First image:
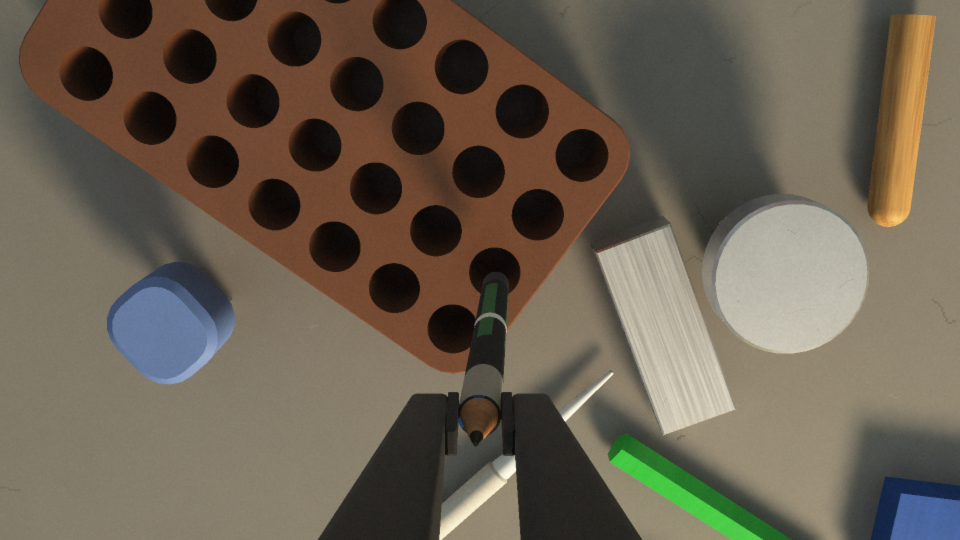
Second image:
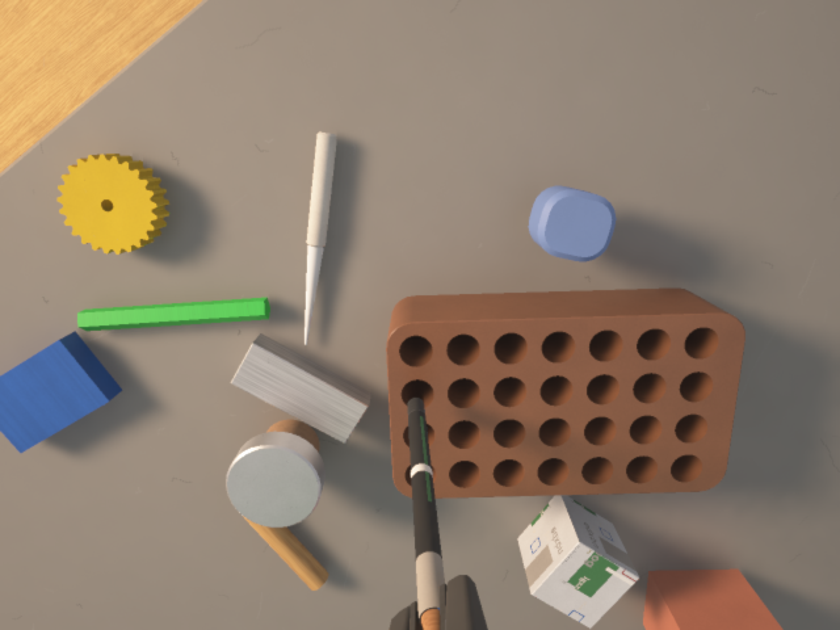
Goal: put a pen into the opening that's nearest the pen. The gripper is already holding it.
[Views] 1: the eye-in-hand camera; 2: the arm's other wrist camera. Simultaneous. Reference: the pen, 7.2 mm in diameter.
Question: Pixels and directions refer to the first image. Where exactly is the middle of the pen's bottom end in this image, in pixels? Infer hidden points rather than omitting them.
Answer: [495, 284]
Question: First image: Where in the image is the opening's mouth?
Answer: [494, 272]
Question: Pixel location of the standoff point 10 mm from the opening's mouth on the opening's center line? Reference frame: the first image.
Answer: [495, 280]
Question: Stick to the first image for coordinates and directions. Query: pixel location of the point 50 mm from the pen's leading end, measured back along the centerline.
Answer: [490, 326]
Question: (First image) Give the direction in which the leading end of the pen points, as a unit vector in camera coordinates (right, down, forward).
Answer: [0.04, -0.18, 0.98]
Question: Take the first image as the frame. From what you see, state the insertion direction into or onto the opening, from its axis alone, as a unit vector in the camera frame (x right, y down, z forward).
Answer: [0.01, -0.21, 0.98]
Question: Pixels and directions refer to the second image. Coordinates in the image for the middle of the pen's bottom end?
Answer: [415, 404]
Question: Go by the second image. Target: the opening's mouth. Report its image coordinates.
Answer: [417, 394]
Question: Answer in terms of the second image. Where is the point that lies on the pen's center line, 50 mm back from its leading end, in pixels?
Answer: [421, 470]
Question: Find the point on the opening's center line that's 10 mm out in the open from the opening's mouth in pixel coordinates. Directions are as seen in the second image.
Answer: [417, 404]
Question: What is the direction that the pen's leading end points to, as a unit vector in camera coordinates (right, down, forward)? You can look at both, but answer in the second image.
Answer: [-0.05, -0.30, 0.95]
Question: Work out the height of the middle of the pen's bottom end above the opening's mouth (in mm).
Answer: 10.6 mm
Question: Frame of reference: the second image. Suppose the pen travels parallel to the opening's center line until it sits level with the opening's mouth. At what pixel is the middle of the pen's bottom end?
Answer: [416, 393]
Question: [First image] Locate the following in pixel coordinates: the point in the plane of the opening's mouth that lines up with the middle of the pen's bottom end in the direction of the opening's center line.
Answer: [495, 275]
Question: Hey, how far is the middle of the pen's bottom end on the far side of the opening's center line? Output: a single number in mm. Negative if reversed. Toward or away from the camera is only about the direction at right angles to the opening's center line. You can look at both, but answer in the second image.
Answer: -0.5
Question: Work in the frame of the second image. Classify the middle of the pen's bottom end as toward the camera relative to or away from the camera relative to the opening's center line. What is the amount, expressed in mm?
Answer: toward, 0.5 mm
